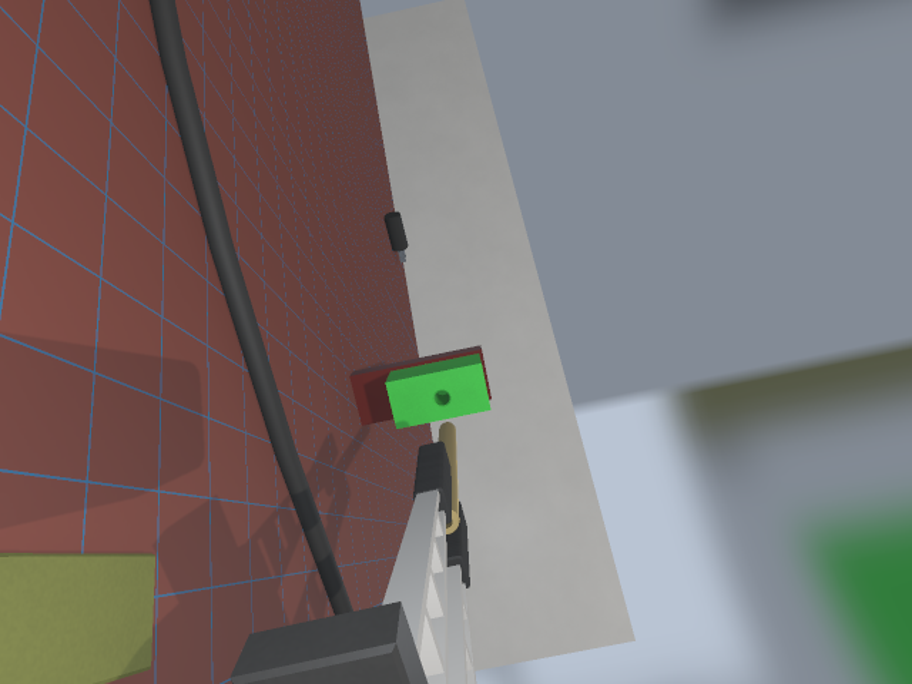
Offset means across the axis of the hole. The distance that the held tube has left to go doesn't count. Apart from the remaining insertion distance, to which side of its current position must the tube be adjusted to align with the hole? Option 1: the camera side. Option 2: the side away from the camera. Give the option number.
1

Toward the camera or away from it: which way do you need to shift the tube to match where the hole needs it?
Toward

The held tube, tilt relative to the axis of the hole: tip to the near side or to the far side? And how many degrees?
far side, 4.9 deg

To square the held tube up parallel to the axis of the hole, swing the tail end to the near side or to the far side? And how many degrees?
far side, 4.9 deg

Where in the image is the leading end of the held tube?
(447, 430)

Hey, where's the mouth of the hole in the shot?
(441, 398)

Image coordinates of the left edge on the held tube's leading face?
(439, 429)

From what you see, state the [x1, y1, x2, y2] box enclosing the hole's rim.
[434, 391, 449, 406]

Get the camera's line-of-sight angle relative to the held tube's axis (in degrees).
15.2 deg

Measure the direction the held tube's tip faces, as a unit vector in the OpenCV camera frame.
[-0.01, -0.10, 0.99]

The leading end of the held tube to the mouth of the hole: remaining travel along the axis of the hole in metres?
0.0348 m

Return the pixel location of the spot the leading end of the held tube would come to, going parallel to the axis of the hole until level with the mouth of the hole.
(447, 405)

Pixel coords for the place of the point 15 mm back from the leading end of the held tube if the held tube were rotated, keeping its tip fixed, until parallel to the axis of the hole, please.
(447, 443)
